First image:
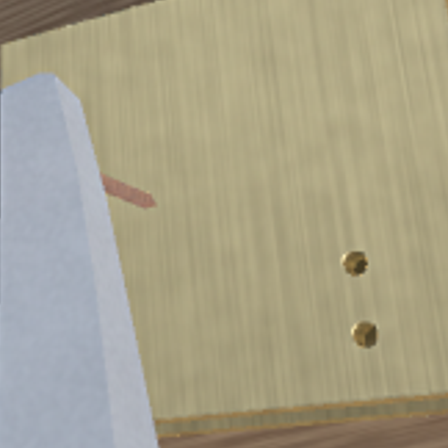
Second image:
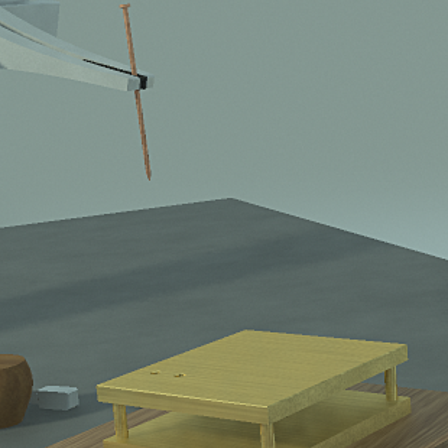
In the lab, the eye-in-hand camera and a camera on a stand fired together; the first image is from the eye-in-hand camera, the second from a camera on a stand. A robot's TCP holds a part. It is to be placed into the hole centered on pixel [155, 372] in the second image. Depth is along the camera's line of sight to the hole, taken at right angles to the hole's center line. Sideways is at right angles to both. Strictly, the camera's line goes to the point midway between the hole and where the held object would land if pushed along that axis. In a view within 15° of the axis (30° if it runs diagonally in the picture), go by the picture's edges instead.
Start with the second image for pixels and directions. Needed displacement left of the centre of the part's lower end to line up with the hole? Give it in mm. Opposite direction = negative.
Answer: 5.7
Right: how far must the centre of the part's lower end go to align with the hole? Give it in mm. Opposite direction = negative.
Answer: -5.7
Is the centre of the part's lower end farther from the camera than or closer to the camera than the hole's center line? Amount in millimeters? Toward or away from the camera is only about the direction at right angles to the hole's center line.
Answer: closer, 1.4 mm
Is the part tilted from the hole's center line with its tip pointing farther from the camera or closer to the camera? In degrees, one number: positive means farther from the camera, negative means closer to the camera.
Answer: -2
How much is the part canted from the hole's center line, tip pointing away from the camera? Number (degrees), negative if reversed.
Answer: -2
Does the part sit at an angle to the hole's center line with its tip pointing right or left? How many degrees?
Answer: right, 2°
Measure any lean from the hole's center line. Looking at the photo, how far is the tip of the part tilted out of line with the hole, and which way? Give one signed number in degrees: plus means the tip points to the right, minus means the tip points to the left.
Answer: 2°
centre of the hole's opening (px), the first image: x=365, y=334
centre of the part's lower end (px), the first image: x=156, y=205
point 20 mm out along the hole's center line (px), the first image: x=327, y=315
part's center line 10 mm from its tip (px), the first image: x=119, y=189
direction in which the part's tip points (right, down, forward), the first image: [0.54, 0.28, 0.79]
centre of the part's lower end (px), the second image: x=149, y=180
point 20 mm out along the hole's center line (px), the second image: x=150, y=323
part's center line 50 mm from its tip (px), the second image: x=130, y=47
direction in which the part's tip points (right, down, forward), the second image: [0.11, 0.97, 0.23]
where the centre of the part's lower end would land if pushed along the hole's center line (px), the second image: x=170, y=371
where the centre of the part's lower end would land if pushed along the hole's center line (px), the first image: x=344, y=306
